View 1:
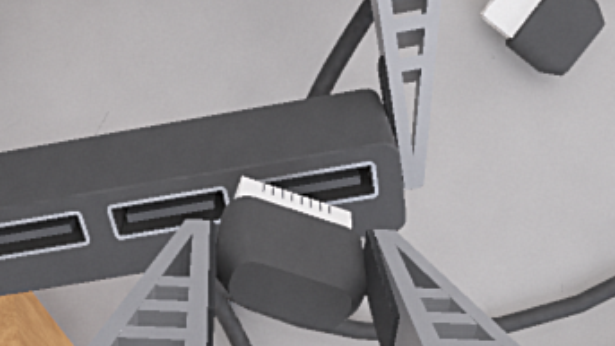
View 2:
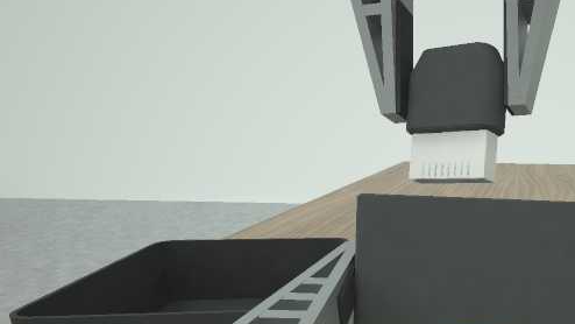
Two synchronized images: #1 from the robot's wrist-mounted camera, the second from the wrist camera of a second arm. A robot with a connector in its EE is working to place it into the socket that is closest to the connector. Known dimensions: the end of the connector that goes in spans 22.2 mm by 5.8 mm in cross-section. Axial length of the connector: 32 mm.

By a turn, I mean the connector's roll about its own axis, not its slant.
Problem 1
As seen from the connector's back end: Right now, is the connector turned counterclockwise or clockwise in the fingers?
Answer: clockwise
